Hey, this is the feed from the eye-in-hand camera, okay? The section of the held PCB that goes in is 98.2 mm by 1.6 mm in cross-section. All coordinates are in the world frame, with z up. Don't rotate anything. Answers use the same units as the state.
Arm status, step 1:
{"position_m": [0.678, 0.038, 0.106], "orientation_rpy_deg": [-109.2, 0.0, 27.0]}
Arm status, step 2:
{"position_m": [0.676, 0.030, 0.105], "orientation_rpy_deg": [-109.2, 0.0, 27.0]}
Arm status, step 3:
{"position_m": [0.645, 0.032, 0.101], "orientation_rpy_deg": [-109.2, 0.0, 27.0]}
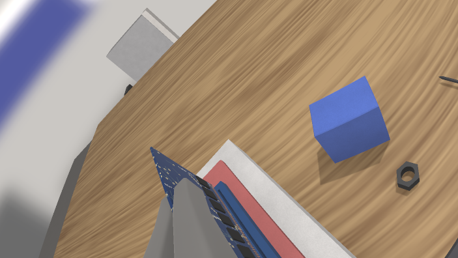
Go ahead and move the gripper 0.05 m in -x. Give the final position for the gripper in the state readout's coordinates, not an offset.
[0.595, 0.032, 0.101]

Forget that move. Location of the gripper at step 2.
[0.676, 0.030, 0.105]
